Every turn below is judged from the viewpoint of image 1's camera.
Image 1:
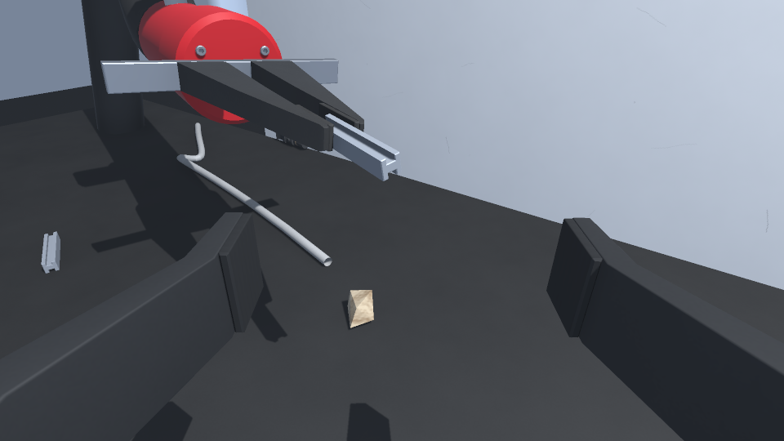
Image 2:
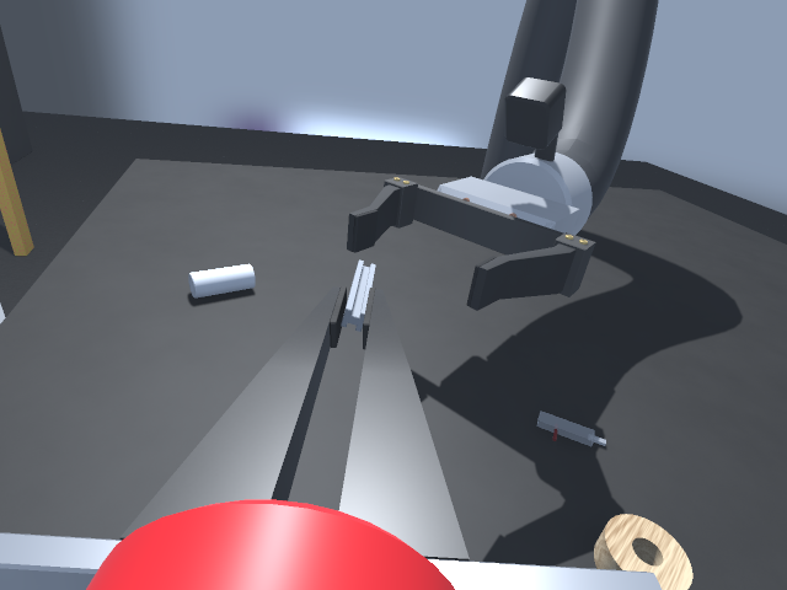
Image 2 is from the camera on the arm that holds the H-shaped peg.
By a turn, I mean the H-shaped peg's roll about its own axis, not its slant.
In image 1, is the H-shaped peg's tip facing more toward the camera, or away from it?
toward
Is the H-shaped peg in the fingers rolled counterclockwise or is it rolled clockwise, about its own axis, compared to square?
counterclockwise
